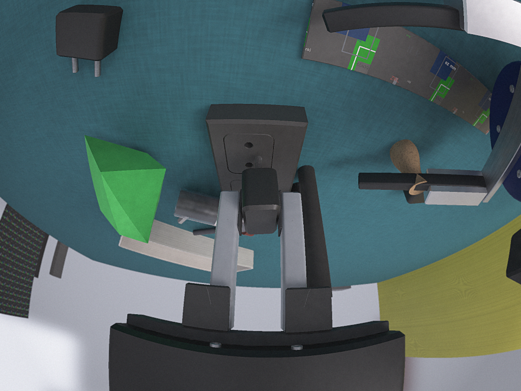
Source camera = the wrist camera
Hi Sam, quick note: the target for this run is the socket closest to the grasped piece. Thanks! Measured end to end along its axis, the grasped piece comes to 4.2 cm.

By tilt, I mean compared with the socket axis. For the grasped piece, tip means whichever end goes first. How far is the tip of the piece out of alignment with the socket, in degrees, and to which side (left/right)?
4 degrees, left
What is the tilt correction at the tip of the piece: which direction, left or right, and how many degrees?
Right, 4°
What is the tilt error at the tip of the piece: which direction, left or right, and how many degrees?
Left, 4°
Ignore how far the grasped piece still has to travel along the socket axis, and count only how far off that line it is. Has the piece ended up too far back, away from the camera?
Yes
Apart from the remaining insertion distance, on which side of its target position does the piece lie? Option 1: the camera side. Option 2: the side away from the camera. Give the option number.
2
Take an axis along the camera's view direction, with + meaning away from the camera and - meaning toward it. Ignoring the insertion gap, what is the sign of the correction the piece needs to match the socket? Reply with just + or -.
-
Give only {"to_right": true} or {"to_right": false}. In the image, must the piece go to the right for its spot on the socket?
{"to_right": false}
